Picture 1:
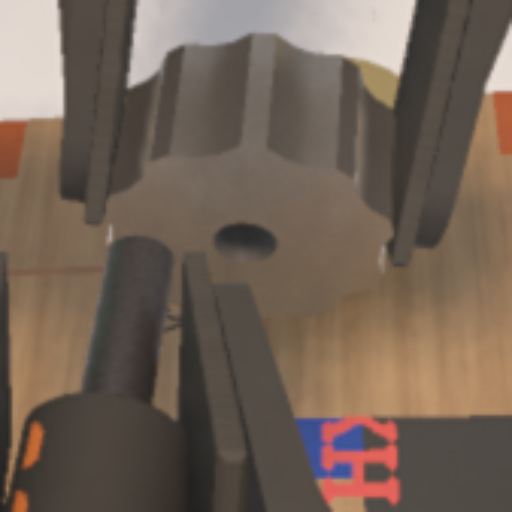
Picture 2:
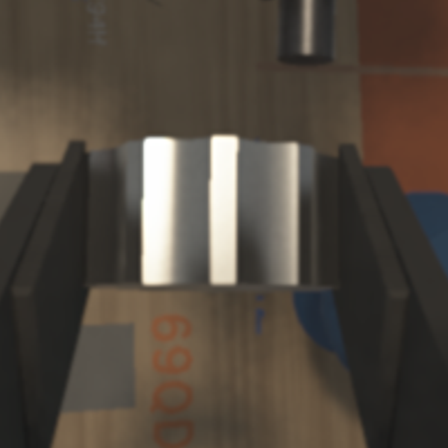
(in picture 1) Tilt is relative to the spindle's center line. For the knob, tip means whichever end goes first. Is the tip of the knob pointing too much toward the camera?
No
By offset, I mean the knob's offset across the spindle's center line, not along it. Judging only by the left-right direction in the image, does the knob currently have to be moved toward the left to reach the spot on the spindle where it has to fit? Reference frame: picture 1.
Yes
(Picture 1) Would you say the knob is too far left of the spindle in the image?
No
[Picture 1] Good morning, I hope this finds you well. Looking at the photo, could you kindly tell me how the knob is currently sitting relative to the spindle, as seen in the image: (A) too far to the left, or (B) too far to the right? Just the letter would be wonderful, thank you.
B
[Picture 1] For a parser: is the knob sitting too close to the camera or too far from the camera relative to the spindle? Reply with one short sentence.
It is too far from the camera.
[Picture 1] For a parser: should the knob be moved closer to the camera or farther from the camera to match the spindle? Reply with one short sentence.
It should be moved closer to the camera.
